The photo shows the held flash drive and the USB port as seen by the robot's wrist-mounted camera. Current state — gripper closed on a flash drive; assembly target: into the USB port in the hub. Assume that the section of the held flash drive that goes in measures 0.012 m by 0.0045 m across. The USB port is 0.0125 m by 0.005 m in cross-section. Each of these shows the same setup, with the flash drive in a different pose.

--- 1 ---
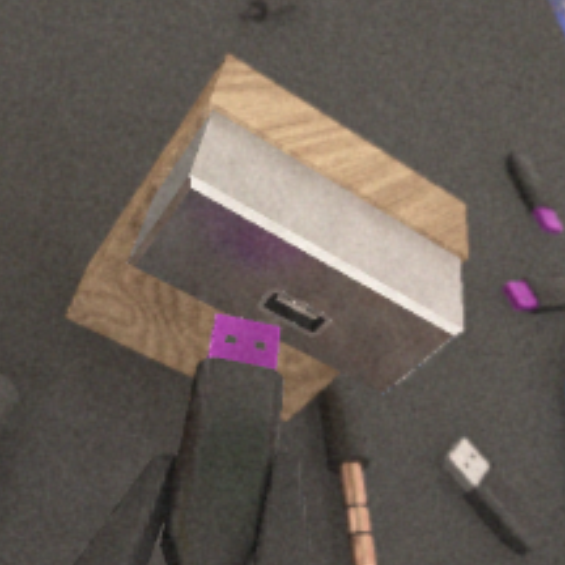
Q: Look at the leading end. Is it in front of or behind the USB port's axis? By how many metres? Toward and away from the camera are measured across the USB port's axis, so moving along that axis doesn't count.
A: in front, 0.0070 m
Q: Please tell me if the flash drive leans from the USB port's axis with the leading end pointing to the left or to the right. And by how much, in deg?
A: left, 3°
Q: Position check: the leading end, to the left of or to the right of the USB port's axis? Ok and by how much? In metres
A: left, 0.0086 m
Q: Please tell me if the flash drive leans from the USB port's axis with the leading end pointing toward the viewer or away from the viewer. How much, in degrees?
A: 0°
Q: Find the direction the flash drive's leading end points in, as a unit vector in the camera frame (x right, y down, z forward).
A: [0.02, -0.68, 0.73]

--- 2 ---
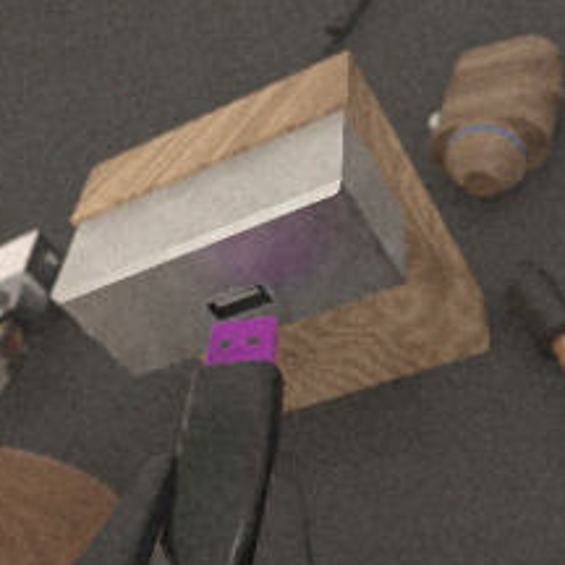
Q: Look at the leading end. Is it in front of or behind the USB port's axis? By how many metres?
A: in front, 0.0015 m
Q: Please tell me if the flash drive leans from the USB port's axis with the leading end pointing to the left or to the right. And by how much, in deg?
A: 0°
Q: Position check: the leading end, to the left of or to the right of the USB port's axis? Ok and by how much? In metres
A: right, 0.0020 m
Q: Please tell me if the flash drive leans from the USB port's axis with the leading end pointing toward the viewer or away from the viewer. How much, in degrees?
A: 0°
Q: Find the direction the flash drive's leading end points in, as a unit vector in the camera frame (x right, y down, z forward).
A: [0.02, -0.68, 0.73]

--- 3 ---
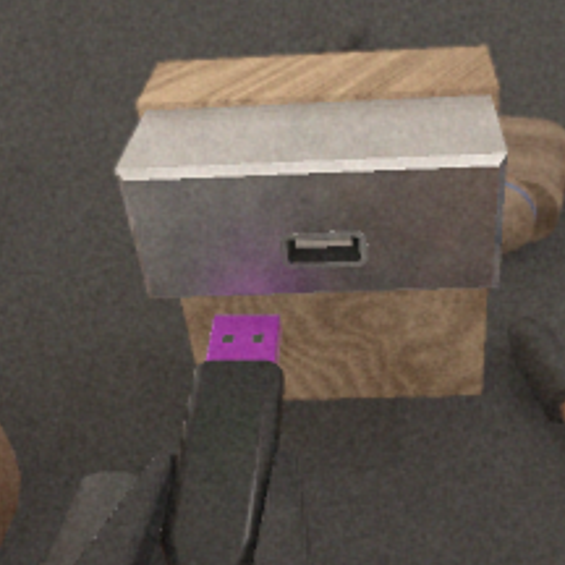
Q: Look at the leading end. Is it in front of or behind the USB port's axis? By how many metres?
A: behind, 0.0178 m
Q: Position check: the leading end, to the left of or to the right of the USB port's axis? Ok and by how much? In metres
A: left, 0.0114 m
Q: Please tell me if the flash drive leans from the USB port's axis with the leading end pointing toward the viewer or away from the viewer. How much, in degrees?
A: toward, 9°
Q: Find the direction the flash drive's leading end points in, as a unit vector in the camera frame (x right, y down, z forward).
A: [0.04, -0.71, 0.70]

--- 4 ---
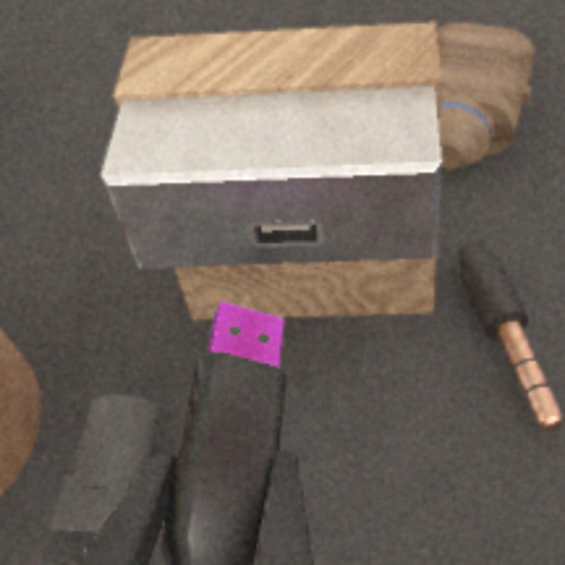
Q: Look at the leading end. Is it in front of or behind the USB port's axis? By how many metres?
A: in front, 0.0006 m
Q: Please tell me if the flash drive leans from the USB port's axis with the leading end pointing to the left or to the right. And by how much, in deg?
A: right, 2°
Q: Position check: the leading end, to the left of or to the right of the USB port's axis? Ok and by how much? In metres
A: left, 0.0056 m
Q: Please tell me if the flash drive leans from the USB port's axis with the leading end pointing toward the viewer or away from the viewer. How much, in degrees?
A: away, 1°
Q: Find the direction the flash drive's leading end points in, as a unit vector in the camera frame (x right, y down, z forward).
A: [0.04, -0.76, 0.65]

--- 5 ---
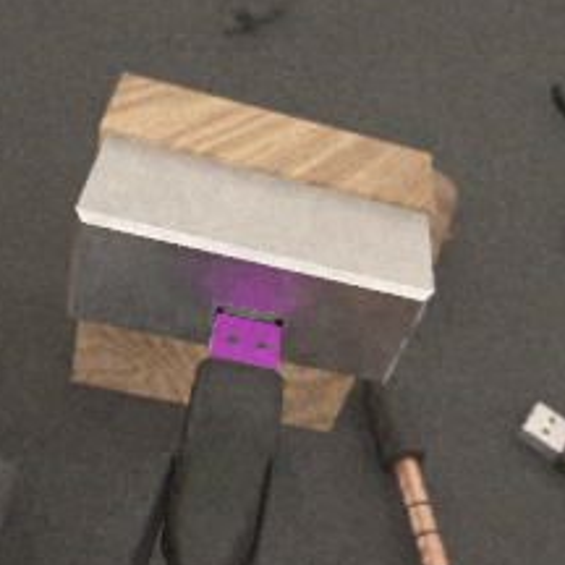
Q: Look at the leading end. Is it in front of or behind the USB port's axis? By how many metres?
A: in front, 0.0001 m
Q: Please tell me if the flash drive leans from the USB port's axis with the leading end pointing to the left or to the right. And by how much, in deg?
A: 0°
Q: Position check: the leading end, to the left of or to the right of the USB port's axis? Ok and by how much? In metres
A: 0.0000 m
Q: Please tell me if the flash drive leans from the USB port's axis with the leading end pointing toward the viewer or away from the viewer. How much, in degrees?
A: 0°
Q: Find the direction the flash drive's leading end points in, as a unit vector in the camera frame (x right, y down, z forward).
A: [0.03, -0.68, 0.73]

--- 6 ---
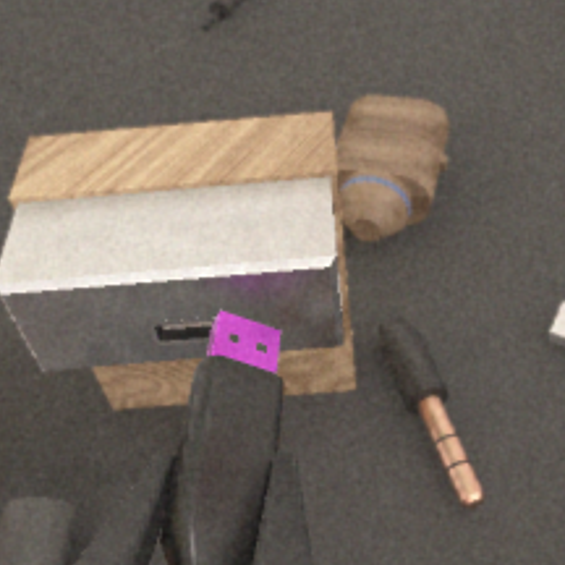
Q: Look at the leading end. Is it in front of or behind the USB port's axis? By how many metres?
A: in front, 0.0106 m
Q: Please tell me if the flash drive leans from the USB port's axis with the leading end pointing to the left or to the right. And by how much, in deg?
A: right, 5°
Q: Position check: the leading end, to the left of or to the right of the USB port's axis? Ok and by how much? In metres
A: right, 0.0110 m
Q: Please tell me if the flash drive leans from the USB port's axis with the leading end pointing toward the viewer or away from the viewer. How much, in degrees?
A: away, 4°
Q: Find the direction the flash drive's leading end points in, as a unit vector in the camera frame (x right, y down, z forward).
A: [0.02, -0.68, 0.73]

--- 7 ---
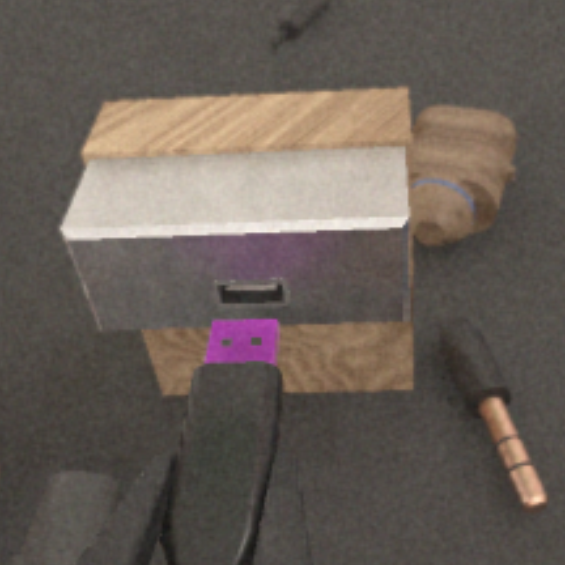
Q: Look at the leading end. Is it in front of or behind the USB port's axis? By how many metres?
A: 0.0000 m
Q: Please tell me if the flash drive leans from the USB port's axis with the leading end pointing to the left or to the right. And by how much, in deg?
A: 0°
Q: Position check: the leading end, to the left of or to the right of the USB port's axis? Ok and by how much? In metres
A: 0.0000 m
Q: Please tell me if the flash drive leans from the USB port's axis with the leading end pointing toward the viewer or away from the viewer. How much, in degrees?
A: 0°
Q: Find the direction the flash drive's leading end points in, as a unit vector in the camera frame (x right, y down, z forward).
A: [0.02, -0.68, 0.73]

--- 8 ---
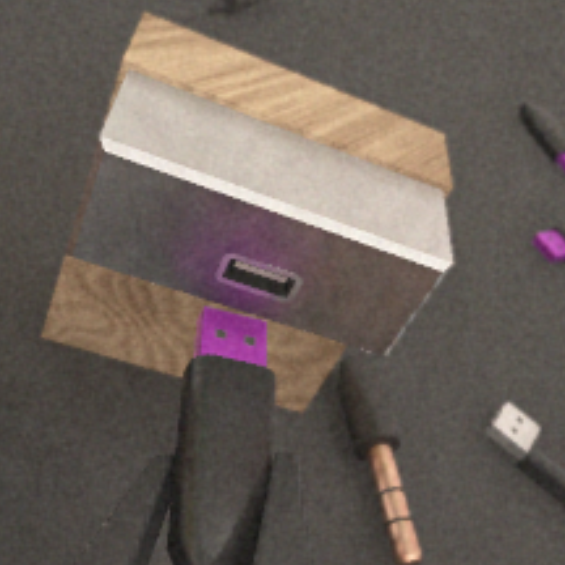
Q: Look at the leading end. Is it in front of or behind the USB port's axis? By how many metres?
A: behind, 0.0085 m
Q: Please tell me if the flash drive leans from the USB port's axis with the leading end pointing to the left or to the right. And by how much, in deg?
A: left, 5°
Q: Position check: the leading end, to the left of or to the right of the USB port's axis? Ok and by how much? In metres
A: left, 0.0038 m
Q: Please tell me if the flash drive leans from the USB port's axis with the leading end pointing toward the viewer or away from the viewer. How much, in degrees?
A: toward, 5°
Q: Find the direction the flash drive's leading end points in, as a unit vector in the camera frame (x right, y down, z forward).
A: [-0.06, -0.73, 0.68]
